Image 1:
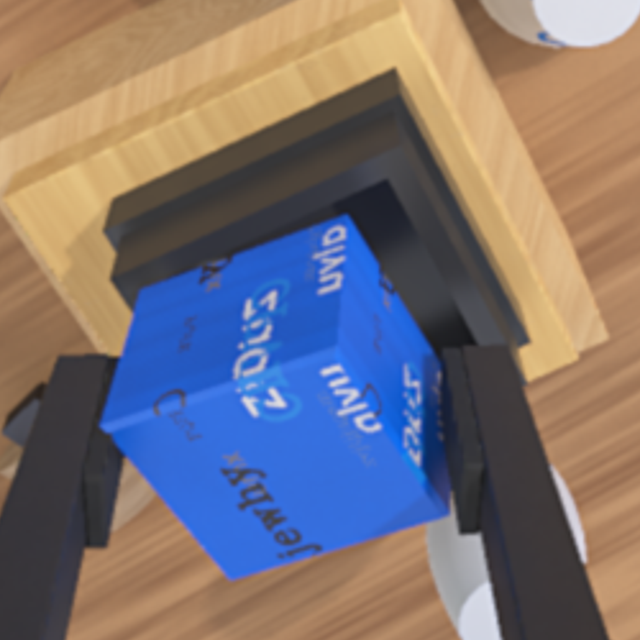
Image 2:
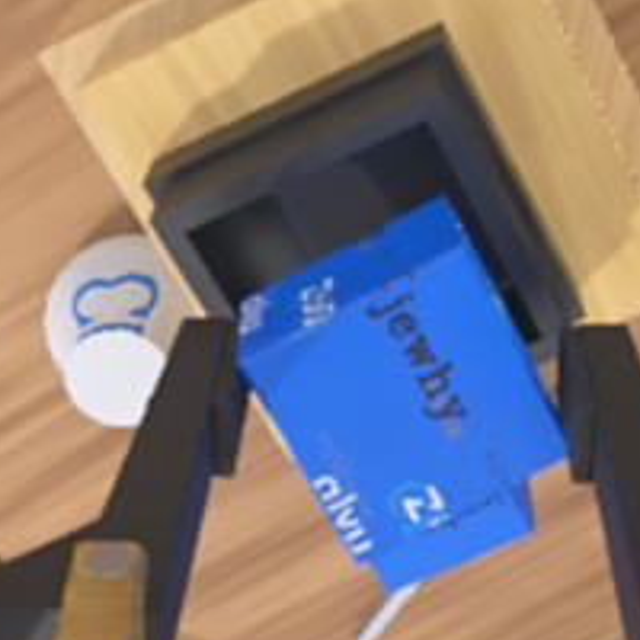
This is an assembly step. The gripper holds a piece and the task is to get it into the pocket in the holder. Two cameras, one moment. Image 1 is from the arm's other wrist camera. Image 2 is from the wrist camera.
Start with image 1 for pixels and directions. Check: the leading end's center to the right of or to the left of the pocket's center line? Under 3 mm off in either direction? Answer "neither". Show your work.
Leading end at [296, 328], pocket at [325, 333]
Gap along the axis ≈ 5.6 mm
Pushed straight in, it lands at [296, 302]
Its miss has a component of 28.6 px to the left
Scale that way ≈ 7.03 px/mm
Offset = 28.6 / 7.03 = 4.1 mm
Answer: left
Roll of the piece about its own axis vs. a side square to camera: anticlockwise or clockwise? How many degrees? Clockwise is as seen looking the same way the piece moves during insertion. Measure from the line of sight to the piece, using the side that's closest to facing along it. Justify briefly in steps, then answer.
Across its leading end, its midline runs from [203, 360] to [393, 294]
Square to the camera, that would run from [189, 316] to [403, 339]
So it's rolled about 33° anticlockwise
Answer: 33° anticlockwise
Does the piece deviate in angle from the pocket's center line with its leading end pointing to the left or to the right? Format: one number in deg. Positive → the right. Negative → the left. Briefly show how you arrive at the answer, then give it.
Leading end at [296, 328]
20 mm back along its center line: [281, 453]
If it were straight, that would be at [295, 434]
The difference has a component of 14.8 px to the left
At about 8.34 px/mm, that's 14.8 / 8.34 = 1.8 mm
Its tail end leans asin(1.8 / 20) = 5° that way, so its leading end points to the right
Answer: 5
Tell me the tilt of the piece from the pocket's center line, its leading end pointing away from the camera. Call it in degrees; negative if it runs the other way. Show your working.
If it were straight, the piece would be seen about 37° from end-on
It's seen about 46° from end-on
Its tail end leans 46 - 37 = 9° further from the camera, so its leading end points nearer to the camera
Answer: -9
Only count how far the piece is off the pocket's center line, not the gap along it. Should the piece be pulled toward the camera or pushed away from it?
pushed
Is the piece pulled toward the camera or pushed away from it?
pulled
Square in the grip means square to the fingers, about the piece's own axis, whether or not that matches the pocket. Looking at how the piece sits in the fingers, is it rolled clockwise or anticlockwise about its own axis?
anticlockwise
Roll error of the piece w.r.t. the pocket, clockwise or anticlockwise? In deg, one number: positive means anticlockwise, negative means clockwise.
0
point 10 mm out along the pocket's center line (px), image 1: [327, 381]
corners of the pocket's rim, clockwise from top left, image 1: [145, 288], [387, 177], [496, 376], [269, 476]
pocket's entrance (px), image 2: [366, 286]
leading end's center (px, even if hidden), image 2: [395, 340]
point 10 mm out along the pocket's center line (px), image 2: [364, 321]
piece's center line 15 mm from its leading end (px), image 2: [404, 383]
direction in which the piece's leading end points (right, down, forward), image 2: [-0.07, -0.20, 0.98]
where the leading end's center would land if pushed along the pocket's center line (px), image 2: [395, 319]
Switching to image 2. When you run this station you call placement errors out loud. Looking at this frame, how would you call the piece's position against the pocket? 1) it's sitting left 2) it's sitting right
2
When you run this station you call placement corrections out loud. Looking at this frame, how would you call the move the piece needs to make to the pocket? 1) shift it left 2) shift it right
1
